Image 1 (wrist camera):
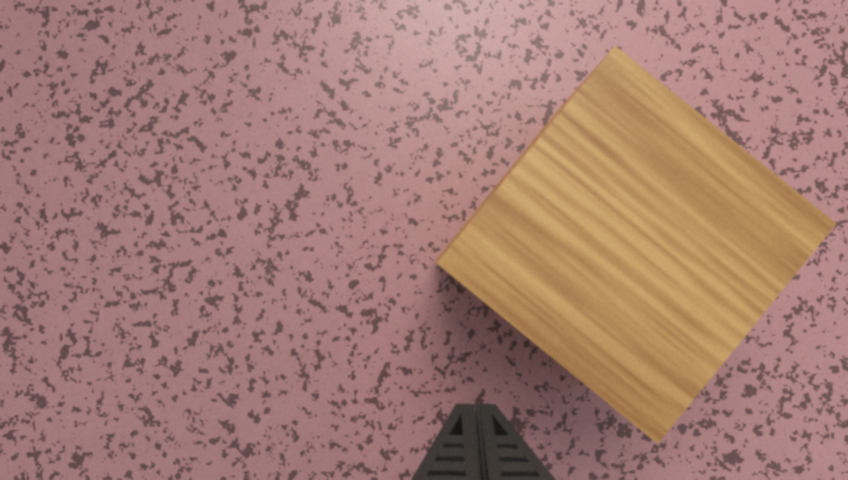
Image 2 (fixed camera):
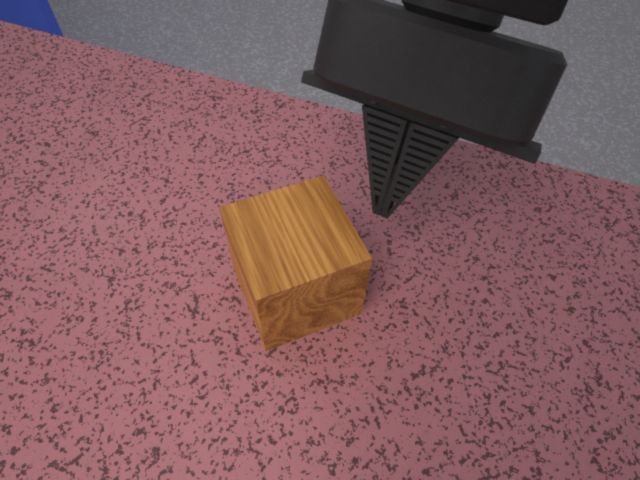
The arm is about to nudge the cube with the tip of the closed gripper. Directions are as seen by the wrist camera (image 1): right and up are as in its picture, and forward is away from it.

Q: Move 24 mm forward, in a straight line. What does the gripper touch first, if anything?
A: Nothing

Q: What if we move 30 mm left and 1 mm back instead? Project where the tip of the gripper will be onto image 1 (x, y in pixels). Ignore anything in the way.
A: [339, 424]

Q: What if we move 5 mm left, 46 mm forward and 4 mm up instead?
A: [444, 362]

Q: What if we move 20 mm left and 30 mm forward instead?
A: [392, 390]
